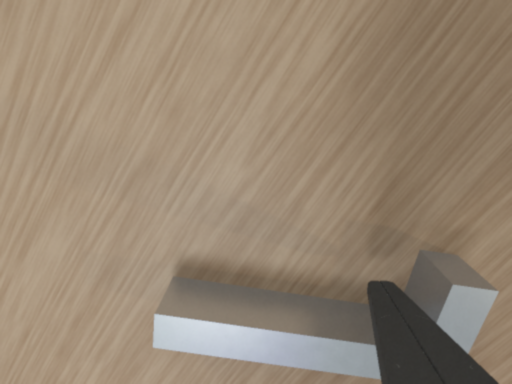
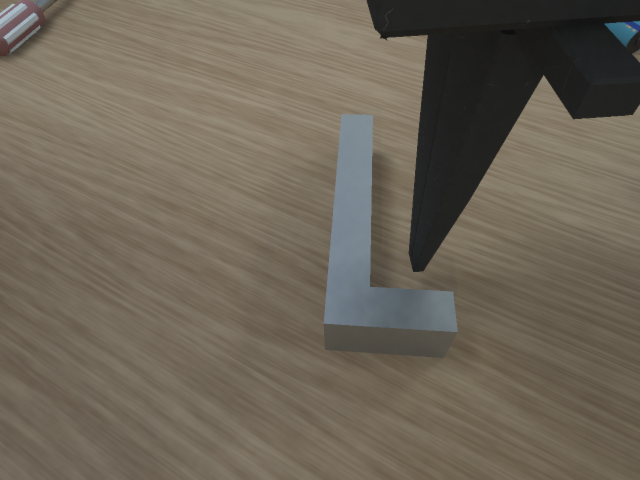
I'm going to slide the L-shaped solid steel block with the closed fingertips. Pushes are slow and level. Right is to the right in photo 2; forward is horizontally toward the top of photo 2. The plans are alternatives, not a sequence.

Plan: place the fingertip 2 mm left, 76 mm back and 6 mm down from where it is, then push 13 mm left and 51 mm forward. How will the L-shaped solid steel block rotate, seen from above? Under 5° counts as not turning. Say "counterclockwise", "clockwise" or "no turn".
no turn

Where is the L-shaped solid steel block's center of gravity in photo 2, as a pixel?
(361, 236)

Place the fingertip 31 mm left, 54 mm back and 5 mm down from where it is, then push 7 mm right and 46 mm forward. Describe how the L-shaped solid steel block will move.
It slides along with almost no turn.

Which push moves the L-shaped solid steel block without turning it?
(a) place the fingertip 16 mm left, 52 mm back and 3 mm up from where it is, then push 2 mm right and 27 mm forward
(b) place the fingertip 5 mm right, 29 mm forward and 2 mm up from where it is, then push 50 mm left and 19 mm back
(a)

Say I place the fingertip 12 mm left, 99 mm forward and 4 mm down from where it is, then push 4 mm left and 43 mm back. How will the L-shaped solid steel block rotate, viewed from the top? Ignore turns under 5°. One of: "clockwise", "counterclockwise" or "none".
none

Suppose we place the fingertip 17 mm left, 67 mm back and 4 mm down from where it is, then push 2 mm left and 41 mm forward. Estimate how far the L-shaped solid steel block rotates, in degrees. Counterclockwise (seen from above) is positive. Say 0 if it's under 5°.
0

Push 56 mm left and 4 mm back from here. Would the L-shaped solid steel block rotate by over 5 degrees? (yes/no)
yes

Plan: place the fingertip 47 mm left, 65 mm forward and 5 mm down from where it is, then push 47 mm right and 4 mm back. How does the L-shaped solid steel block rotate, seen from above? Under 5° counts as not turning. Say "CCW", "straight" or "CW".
CW

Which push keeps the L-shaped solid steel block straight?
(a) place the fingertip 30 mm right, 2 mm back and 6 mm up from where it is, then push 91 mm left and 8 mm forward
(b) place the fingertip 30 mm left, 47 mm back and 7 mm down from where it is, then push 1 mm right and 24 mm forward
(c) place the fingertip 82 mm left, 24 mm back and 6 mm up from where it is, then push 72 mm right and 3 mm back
(b)

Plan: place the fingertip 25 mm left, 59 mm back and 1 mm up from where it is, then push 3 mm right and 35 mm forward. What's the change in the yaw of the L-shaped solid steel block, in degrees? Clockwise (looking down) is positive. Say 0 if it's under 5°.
0

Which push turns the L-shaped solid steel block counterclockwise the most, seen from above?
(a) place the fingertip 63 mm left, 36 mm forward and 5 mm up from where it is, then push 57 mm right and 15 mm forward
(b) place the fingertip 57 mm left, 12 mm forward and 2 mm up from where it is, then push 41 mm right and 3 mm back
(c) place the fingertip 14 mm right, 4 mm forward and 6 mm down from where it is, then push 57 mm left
(b)
